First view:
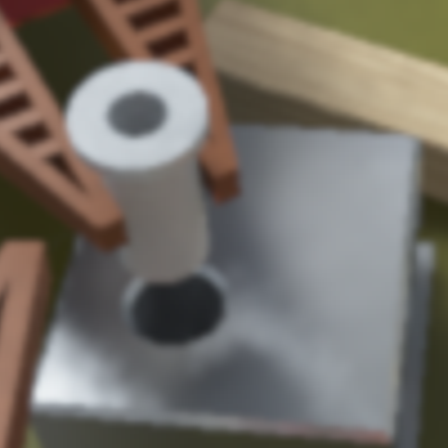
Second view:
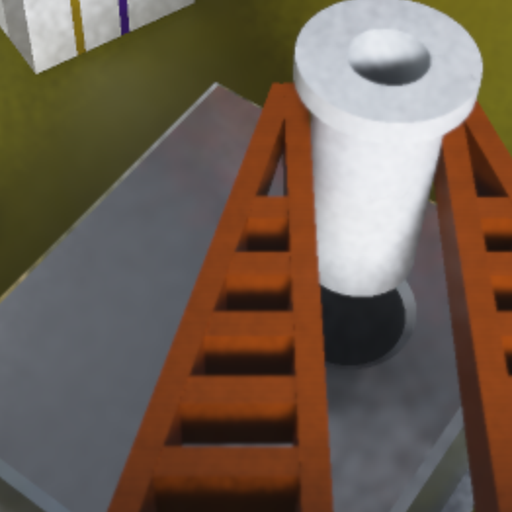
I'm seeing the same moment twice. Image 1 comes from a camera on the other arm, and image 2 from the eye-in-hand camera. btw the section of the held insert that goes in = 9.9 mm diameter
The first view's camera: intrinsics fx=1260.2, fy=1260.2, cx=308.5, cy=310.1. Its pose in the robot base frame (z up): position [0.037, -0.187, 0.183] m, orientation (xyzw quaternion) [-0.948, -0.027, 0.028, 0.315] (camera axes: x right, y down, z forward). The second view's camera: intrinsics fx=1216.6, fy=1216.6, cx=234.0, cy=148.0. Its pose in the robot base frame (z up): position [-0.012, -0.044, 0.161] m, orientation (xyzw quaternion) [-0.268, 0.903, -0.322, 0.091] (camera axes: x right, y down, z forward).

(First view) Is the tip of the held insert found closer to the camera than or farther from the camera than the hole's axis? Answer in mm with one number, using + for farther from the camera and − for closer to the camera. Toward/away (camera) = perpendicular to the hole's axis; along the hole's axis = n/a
+0.4
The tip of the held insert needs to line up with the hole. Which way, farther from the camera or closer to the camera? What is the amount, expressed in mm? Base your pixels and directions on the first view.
0.4 mm closer
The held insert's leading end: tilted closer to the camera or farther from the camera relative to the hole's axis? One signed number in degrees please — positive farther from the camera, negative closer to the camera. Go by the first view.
+5
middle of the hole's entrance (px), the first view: (176, 302)
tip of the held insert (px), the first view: (164, 245)
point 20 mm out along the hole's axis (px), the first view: (153, 186)
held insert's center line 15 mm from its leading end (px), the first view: (146, 159)
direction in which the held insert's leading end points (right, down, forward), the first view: [0.02, 0.53, 0.84]
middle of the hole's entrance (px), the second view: (346, 307)
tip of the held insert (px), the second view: (356, 249)
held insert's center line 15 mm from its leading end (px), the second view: (377, 124)
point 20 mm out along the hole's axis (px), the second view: (366, 171)
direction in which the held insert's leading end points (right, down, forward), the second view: [-0.03, 0.69, 0.73]
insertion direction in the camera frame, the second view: [-0.01, 0.63, 0.78]
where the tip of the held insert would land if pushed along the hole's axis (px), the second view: (346, 310)
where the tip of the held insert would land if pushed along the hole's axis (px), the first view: (175, 300)
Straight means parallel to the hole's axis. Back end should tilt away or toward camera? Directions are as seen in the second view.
toward
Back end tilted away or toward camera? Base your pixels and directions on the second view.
away
